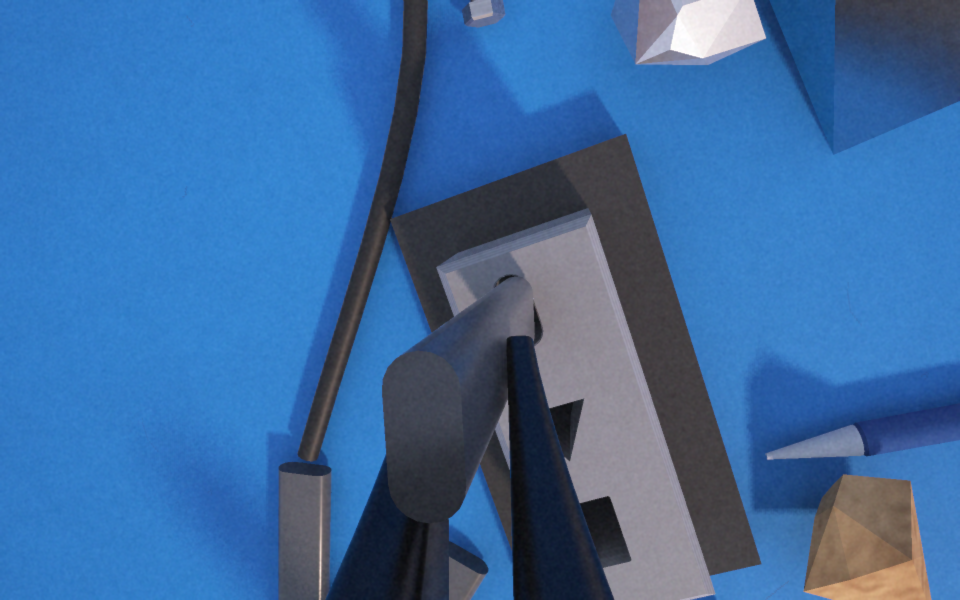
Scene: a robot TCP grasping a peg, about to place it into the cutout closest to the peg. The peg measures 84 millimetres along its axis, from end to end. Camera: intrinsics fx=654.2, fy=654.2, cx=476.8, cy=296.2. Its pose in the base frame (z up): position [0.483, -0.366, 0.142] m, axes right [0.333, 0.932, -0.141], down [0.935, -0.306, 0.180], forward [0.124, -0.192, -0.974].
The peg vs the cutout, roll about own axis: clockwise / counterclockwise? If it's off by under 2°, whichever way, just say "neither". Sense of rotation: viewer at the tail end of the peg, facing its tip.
clockwise
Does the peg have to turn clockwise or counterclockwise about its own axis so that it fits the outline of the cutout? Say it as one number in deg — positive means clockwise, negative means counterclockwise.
-16
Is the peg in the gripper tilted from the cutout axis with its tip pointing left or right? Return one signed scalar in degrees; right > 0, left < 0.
1
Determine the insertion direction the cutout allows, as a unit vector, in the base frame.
[0.00, 0.00, -1.00]
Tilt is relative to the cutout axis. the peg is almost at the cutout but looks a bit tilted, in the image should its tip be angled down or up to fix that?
its tip should be angled up.
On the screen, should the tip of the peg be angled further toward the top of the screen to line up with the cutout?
Yes
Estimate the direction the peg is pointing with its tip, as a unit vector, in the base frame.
[0.07, 0.00, -1.00]
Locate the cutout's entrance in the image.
(517, 311)
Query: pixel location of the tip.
(516, 314)
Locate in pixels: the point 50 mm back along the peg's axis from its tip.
(481, 361)
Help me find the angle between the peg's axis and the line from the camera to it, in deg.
10°
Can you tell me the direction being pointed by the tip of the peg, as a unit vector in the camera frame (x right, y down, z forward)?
[0.16, -0.11, 0.98]
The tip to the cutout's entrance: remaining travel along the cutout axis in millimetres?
Hard to tell from nearly end-on: probably 0 to 7 mm. A side view would settle it.
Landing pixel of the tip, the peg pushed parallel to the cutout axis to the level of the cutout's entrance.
(517, 312)
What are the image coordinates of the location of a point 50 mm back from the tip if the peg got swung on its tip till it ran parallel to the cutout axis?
(488, 385)
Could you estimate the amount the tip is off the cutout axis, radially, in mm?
0 mm
